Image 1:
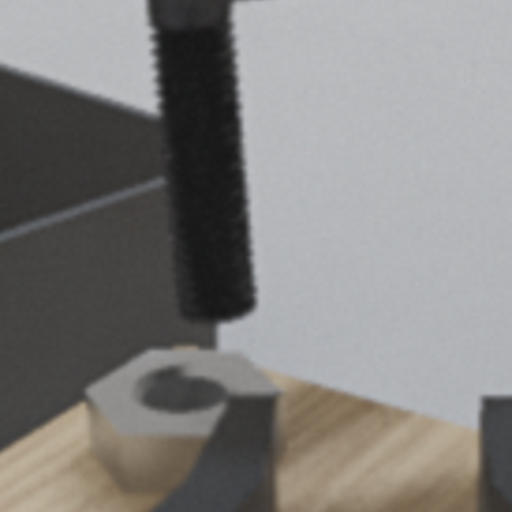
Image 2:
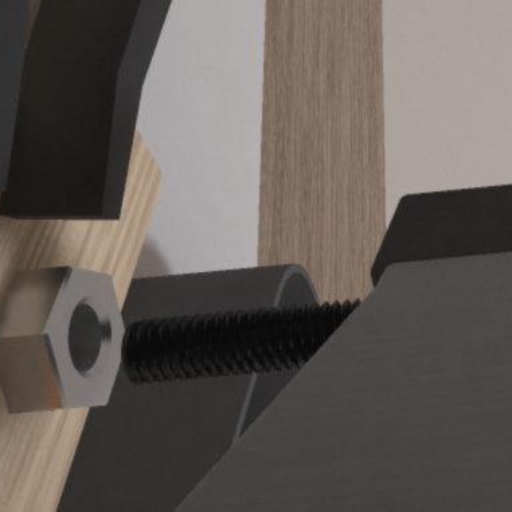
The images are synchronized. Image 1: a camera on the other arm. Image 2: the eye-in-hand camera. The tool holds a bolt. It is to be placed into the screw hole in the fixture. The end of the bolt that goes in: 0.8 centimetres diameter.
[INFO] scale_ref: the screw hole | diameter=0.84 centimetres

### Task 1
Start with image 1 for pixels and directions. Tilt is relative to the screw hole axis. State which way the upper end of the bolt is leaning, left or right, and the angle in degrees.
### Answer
Left, 2 degrees
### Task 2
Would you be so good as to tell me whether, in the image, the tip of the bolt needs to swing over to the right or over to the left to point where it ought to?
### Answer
It needs to swing 2° over to the left.
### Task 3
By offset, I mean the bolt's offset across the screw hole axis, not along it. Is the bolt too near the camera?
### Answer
No
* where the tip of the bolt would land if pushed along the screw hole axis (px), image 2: [76, 357]
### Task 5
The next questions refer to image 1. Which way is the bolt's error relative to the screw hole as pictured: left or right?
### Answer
Right
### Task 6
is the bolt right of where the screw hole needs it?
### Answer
yes
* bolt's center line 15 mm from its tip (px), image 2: [259, 340]
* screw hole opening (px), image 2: [90, 336]
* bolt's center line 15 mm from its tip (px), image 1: [203, 159]
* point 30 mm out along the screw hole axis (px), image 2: [329, 314]
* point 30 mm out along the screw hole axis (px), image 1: [166, 84]
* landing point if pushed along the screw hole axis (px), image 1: [220, 376]
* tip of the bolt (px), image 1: [217, 308]
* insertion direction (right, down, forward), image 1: [0.01, 0.91, 0.40]
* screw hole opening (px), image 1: [184, 388]
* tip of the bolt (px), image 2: [134, 351]
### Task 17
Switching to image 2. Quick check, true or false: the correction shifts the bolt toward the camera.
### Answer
False
